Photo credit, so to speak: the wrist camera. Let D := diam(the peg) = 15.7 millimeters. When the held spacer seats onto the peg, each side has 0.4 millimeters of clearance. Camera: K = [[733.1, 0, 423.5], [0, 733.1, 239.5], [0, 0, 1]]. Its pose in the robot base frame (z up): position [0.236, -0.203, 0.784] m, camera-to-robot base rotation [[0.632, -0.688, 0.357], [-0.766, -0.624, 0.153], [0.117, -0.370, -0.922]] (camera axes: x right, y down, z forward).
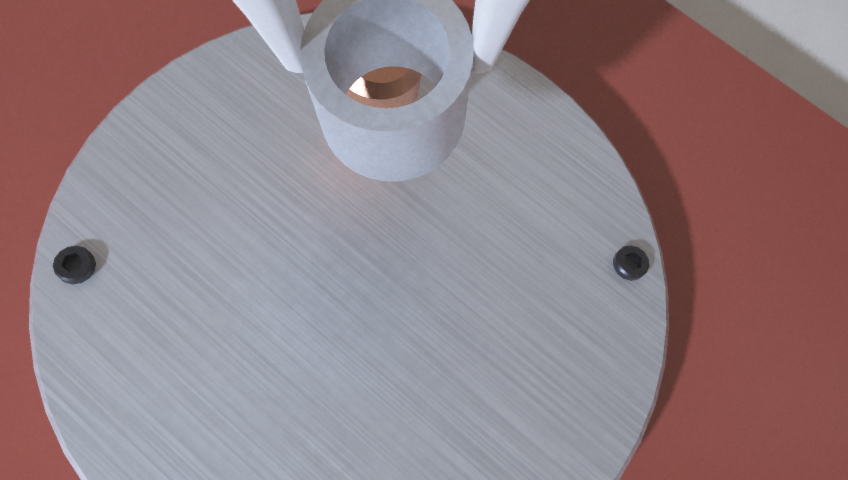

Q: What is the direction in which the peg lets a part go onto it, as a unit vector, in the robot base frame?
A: [0.00, 0.00, -1.00]
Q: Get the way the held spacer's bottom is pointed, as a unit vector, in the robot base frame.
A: [0.18, -0.01, -0.98]
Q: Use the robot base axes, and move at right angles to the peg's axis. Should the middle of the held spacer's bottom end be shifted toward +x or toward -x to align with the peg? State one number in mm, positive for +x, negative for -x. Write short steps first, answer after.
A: Move to the right ≈ -3.4 mm, along [0.57, -0.82, 0.00]
Move away from the viewer ≈ 14.8 mm, along [0.82, 0.57, 0.00]
x: -3.4 × 0.57 + 14.8 × 0.82 = 10.2 mm
Answer: 10.2
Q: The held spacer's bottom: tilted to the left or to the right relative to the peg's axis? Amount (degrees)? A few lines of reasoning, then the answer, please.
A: Bottom at [393, 113]
20 mm back along its center line: [386, 50]
If it were straight, that would be at [404, 34]
The difference has a component of 15.8 px to the left
At about 7.55 px/mm, that's 15.8 / 7.55 = 2.1 mm
Its rear end leans asin(2.1 / 20) = 6° that way, so its bottom points to the right
Answer: right, 6 degrees
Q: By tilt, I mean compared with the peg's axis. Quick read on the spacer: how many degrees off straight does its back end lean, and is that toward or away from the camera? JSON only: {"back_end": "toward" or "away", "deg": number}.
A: {"back_end": "toward", "deg": 8}
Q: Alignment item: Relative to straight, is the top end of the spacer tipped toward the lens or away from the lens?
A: The top end is tipped 8° toward the lens.
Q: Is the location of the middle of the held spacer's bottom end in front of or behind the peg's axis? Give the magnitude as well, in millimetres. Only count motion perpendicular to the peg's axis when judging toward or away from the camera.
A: in front, 14.8 mm
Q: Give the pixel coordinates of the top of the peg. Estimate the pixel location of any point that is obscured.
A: [379, 54]
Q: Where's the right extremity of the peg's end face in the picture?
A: [412, 58]
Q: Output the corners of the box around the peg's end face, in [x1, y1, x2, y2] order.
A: [345, 26, 412, 82]
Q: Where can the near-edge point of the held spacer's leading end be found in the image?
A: [386, 181]
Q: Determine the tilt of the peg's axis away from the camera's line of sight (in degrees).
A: 36 degrees
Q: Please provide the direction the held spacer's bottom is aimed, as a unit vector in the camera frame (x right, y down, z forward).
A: [0.00, 0.25, 0.97]
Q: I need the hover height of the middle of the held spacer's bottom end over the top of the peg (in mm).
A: 5.4 mm
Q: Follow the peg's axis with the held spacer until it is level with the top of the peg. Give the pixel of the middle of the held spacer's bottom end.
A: [390, 130]
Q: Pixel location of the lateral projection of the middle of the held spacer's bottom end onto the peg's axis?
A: [381, 34]
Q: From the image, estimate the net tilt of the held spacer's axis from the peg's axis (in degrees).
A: 10 degrees
